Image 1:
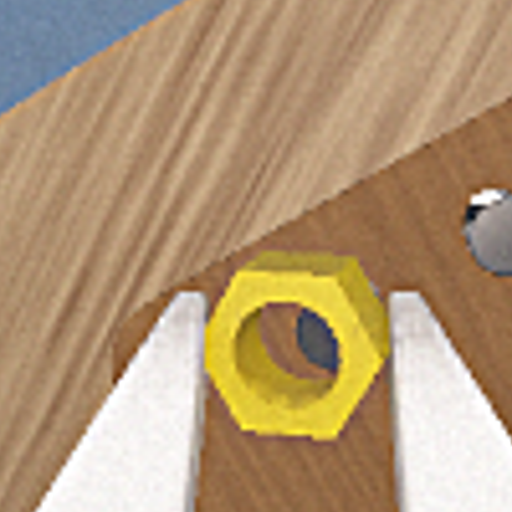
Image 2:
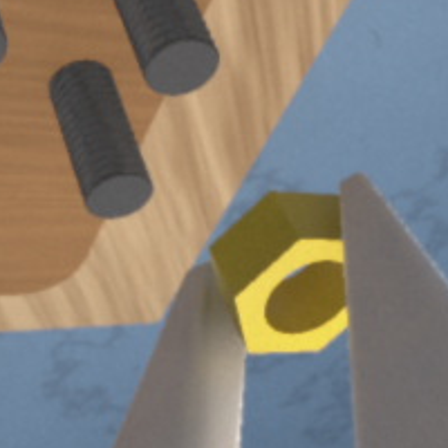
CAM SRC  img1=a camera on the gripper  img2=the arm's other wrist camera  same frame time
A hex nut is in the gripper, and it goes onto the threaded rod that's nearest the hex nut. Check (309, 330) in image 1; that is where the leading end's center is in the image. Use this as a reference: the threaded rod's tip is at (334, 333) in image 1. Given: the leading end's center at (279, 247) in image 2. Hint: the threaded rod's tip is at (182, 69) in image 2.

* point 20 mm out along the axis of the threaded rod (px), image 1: (323, 357)
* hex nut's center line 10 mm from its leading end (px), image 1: (287, 355)
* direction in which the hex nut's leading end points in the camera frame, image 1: [0.26, -0.27, 0.93]
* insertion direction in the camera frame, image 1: [0.10, -0.14, 0.99]
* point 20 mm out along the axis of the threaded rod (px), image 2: (225, 171)
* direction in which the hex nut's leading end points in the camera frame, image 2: [-0.40, -0.63, 0.67]
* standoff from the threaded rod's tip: 32 mm
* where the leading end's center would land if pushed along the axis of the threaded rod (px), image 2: (208, 82)
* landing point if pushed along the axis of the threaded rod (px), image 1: (330, 295)
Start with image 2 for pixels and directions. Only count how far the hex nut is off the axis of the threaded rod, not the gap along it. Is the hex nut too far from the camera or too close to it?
Too far from the camera, by 5 mm.
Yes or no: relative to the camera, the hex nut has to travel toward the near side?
Yes
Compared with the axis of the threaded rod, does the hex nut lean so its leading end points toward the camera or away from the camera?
away
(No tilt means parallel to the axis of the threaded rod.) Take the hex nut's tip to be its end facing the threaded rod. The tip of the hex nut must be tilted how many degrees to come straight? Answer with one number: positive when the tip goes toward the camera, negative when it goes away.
+11°
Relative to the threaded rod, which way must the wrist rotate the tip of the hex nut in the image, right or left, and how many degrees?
Right, 6 degrees
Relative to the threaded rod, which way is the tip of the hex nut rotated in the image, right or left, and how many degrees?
Left, 6 degrees
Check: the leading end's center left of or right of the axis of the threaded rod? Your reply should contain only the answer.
right
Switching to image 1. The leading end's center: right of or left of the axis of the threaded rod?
left
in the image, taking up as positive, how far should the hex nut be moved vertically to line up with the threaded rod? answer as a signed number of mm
-6 mm
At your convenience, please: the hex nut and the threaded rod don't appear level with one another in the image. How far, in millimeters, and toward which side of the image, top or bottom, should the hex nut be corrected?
Toward the bottom, 6 mm
